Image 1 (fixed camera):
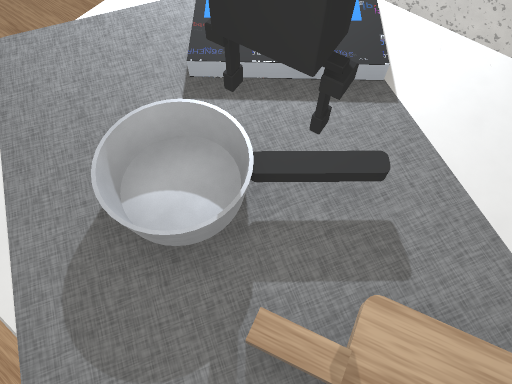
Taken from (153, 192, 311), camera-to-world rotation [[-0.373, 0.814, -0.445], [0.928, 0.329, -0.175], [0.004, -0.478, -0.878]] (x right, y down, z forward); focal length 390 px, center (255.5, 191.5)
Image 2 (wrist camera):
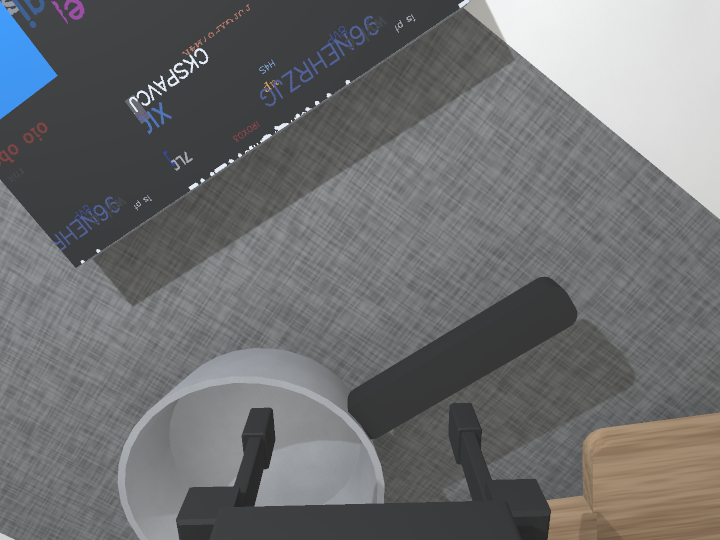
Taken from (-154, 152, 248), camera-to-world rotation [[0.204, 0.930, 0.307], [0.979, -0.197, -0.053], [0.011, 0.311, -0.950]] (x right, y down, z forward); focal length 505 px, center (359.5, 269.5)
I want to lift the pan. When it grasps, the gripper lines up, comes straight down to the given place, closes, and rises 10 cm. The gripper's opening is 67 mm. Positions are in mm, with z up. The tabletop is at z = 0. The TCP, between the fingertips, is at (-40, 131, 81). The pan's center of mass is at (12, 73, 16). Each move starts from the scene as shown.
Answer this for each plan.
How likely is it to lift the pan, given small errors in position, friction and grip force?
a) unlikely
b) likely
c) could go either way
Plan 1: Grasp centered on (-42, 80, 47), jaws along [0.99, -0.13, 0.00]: a
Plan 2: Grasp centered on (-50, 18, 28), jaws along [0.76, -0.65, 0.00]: a
